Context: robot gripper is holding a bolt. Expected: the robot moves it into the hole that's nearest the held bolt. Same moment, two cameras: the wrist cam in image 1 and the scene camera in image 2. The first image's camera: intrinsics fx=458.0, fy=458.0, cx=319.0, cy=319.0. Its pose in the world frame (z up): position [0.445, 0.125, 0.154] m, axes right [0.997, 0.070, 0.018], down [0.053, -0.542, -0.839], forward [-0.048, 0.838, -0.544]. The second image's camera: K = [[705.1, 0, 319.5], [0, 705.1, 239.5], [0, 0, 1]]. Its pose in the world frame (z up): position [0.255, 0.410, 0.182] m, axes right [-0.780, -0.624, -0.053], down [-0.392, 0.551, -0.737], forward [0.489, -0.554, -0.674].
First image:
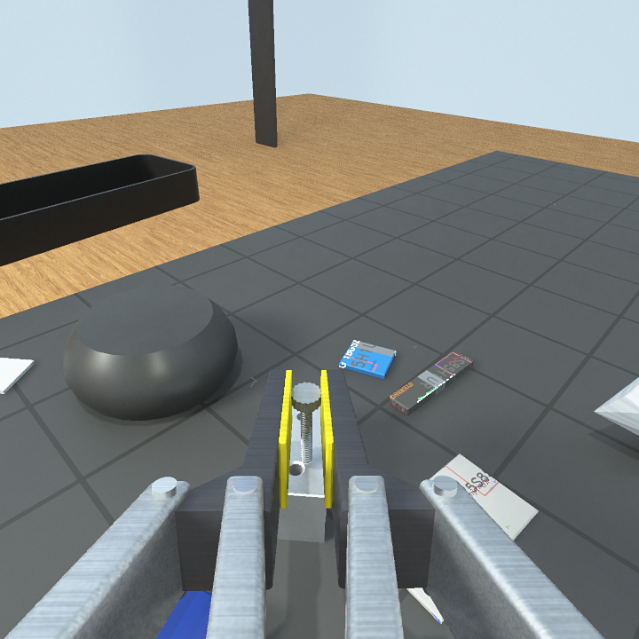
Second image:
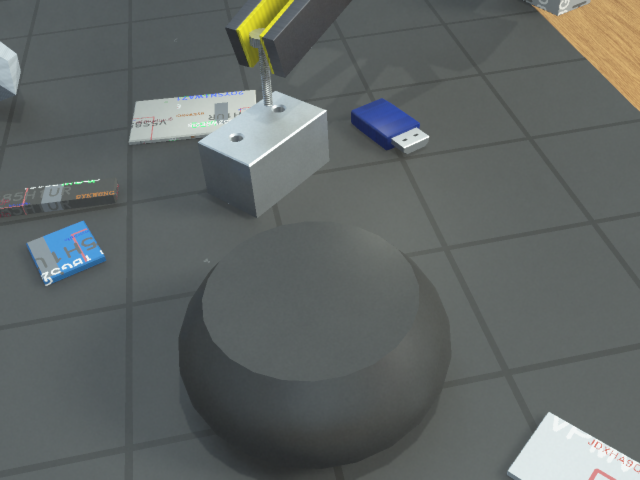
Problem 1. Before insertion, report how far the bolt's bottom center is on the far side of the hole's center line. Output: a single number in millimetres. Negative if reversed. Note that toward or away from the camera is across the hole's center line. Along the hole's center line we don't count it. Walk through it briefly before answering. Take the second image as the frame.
The second image: bottom at [268, 104], hole at [278, 108]
The first image: bottom at [306, 460], hole at [295, 468]
Let g be the gap along the axis, d the offset away from the second image's camera, and s the offset to the right in the second image
s ≈ -4.1 mm
In the second image it looks 1.9 mm out along the axis: 0.85 g + 0.52 d = 1.9
In the first image it looks 2.6 mm out along the axis: 0.63 g - 0.61 d - 0.48 s = 2.6
Solving: g = 1.8 mm, d = 0.8 mm
So: +0.8
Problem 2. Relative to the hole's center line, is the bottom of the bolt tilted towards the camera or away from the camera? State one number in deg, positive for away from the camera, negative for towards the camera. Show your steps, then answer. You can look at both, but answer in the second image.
Bottom at [268, 104]
20 mm back along its center line: [263, 60]
If it were straight, that would be at [263, 60]
The difference has a component of 0.2 px away from the camera
At about 1.22 px/mm, that's 0.2 / 1.22 = 0.2 mm
Its back end leans asin(0.2 / 20) = 1° that way, so its bottom points towards the camera
So: -1
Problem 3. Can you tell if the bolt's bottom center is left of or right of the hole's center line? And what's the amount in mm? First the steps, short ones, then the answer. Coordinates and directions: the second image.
Bottom at [268, 104], hole at [278, 108]
Gap along the axis ≈ 1.8 mm
Pushed straight in, it lands at [268, 108]
Its miss has a component of 9.9 px left
Scale that way ≈ 2.42 px/mm
Offset = 9.9 / 2.42 = 4.1 mm
So: left, 4.1 mm
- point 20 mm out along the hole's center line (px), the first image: [295, 426]
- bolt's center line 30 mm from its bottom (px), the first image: [306, 395]
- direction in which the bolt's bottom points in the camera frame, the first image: [-0.01, 0.83, 0.56]
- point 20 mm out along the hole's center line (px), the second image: [274, 64]
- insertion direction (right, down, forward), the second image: [0.05, 0.74, 0.67]
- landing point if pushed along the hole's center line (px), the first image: [306, 463]
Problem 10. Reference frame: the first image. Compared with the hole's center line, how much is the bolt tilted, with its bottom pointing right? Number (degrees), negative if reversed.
0
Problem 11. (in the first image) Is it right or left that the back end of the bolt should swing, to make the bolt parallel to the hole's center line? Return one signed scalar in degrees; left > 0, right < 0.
0
